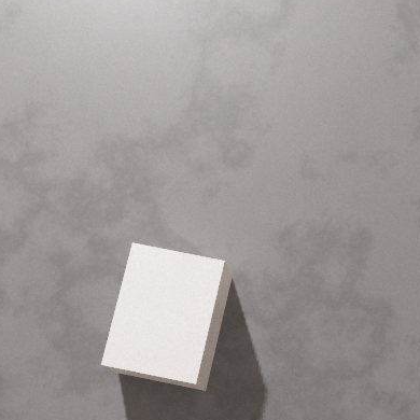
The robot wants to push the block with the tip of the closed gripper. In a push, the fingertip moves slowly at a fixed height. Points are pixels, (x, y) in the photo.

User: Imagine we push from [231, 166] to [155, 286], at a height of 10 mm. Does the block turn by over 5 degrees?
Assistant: Yes.
